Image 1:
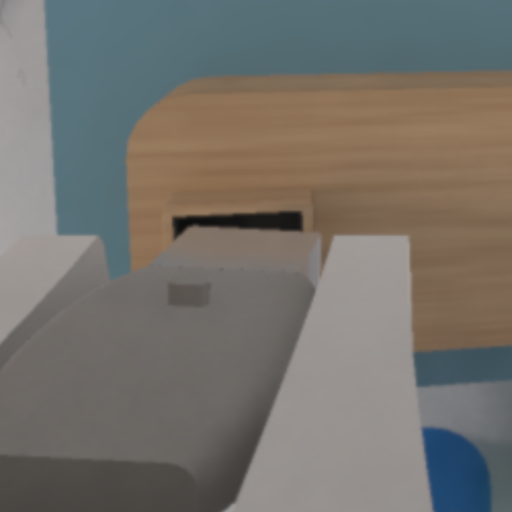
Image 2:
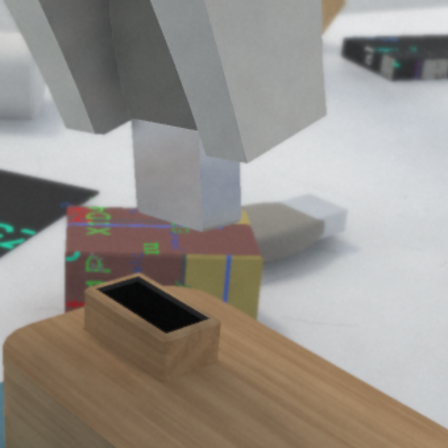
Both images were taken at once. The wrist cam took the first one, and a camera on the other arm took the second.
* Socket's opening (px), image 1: [238, 243]
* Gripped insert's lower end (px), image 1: [256, 256]
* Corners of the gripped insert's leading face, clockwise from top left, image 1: [194, 226], [319, 232], [317, 285], [193, 279]
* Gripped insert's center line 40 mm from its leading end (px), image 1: [97, 470]
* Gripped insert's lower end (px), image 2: [187, 217]
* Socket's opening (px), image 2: [151, 303]
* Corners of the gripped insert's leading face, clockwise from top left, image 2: [139, 212], [175, 203], [239, 222], [202, 232]
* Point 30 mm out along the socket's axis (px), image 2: [163, 82]
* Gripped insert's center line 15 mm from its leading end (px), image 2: [182, 98]
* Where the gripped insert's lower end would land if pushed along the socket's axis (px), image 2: [181, 307]
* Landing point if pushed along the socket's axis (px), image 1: [265, 221]
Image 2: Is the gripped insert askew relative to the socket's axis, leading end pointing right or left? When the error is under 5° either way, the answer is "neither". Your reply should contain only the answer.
Right
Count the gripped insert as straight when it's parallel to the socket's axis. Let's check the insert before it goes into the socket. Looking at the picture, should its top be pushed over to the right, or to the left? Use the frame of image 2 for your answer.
Right
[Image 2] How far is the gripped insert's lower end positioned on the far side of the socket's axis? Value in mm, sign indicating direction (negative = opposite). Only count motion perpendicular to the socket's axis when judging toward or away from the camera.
-1
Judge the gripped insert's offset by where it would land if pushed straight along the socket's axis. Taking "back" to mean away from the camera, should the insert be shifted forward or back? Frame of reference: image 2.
back
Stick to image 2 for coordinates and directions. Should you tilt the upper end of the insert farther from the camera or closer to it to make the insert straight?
closer
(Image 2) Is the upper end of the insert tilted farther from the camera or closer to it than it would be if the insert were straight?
farther
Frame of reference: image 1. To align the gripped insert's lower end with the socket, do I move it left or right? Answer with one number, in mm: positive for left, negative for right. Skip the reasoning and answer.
2
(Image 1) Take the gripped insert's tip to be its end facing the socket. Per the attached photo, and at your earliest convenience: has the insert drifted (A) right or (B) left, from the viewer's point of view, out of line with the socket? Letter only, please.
A
